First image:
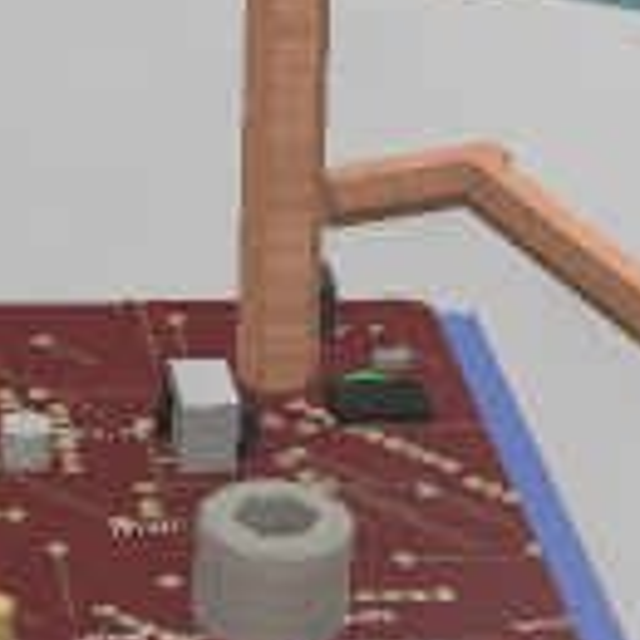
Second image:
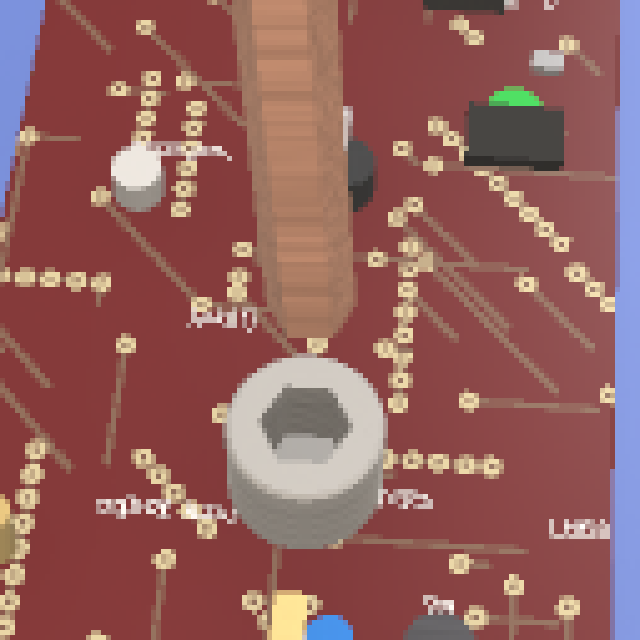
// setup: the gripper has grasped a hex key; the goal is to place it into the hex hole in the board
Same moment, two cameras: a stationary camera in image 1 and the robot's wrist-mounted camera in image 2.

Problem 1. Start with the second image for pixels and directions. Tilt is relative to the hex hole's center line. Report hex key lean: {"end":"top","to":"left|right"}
{"end":"top","to":"left"}
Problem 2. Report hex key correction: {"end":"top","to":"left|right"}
{"end":"top","to":"right"}
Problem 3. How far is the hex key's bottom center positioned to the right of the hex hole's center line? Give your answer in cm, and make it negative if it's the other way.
0.06
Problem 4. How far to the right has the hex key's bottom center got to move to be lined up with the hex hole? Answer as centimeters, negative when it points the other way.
-0.06
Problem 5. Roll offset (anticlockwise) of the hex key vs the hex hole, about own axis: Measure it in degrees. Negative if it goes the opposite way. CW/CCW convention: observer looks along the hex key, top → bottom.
3.0
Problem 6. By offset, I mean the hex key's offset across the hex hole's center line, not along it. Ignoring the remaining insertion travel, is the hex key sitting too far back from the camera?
Yes.
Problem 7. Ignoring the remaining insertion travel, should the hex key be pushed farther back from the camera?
No.
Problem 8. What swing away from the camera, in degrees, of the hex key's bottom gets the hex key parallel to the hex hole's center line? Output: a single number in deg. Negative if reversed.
0.0
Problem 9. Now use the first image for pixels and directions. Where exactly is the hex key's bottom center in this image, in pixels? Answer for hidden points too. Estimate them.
[277, 377]
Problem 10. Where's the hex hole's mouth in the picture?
[276, 515]
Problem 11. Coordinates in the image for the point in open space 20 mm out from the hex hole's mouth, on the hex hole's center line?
[292, 318]
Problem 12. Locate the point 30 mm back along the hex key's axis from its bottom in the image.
[285, 74]
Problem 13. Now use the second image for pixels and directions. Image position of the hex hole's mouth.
[305, 424]
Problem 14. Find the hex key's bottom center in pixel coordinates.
[311, 307]
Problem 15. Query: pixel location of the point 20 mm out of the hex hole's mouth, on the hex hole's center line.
[304, 306]
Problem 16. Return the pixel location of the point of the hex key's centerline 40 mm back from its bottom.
[285, 22]
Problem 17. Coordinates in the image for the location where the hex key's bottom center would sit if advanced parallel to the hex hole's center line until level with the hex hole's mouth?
[311, 373]
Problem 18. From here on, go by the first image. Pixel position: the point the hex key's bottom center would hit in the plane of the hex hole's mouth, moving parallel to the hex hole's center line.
[268, 488]
